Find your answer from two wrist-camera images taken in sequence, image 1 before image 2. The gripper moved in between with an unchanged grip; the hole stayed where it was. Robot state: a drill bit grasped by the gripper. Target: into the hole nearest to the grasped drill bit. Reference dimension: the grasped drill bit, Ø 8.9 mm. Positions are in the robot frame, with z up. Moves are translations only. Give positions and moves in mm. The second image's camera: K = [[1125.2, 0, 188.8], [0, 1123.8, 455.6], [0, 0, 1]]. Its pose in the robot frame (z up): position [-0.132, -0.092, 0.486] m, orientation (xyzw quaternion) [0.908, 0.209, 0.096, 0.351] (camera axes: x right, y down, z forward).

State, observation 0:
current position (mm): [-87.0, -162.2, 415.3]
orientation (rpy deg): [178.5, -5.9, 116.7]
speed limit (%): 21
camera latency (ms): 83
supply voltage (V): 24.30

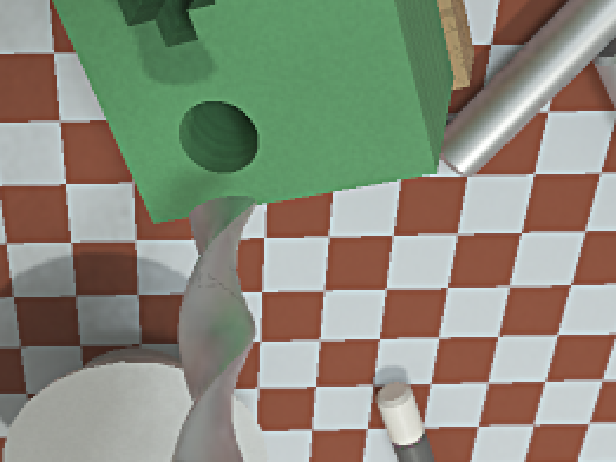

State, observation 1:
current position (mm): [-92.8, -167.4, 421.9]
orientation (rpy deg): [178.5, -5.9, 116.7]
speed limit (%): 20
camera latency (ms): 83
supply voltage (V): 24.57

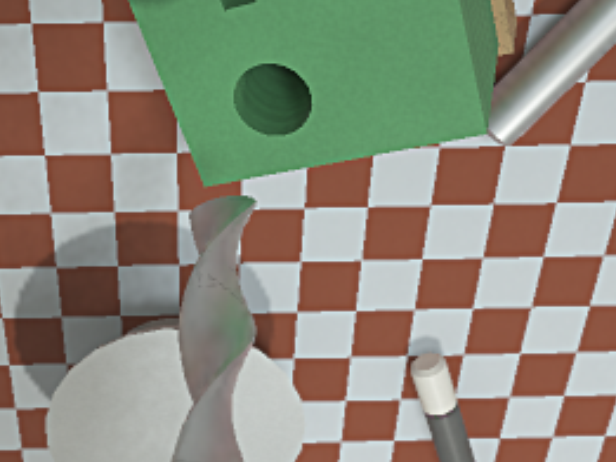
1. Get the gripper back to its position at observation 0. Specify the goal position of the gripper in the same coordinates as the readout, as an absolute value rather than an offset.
[-87.0, -162.2, 415.3]
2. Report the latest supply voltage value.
24.57 V
